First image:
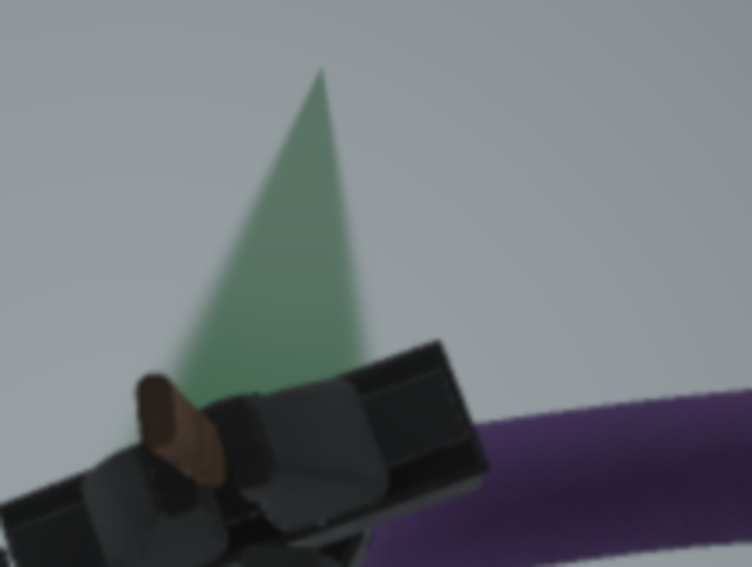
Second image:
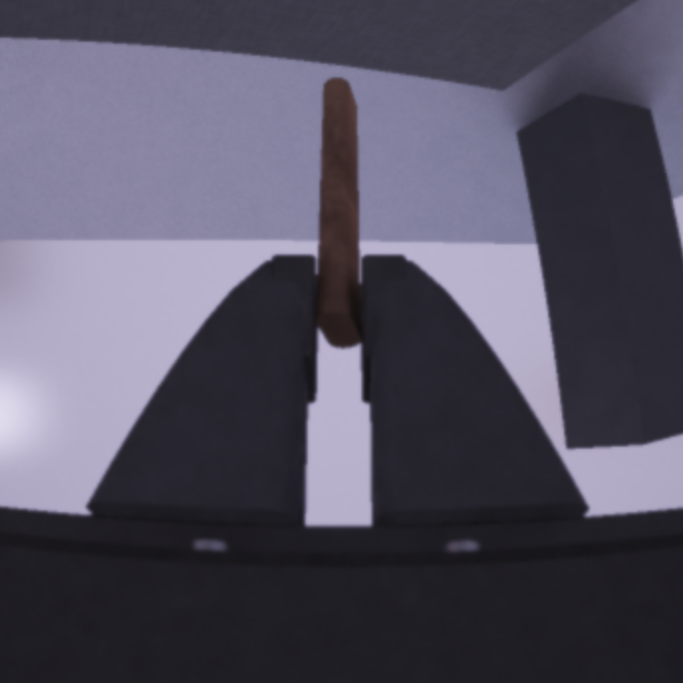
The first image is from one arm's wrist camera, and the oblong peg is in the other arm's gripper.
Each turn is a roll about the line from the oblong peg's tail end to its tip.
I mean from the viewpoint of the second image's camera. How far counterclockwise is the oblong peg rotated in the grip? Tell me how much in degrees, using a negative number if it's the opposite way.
+15
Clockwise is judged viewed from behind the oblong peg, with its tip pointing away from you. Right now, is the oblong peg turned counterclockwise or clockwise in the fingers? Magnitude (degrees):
counterclockwise, 15°
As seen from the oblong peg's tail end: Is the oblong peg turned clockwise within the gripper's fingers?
no
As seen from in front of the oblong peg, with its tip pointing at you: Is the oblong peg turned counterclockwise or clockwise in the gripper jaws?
clockwise
